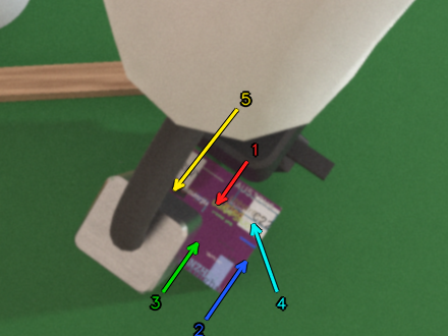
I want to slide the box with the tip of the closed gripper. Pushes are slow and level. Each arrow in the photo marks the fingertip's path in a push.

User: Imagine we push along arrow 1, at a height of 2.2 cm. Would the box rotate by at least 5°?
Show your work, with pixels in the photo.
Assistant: The push goes from (246, 162) to (217, 203).
In the photo, it goes mostly down.
The center of mass is at (206, 219).
The push's line passes through the center of mass.
Pushing down, through the center of mass, slides it with almost no turn.
Answer: No
